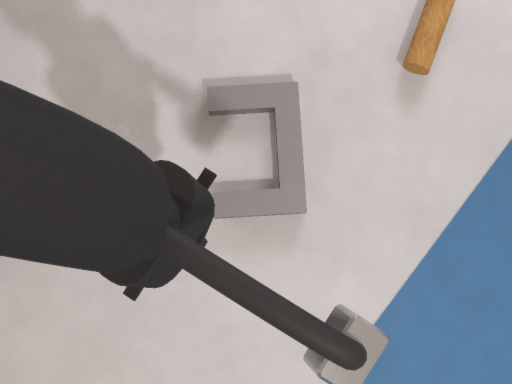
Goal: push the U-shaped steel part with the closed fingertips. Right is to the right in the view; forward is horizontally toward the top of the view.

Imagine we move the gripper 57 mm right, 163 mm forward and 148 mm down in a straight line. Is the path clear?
No.
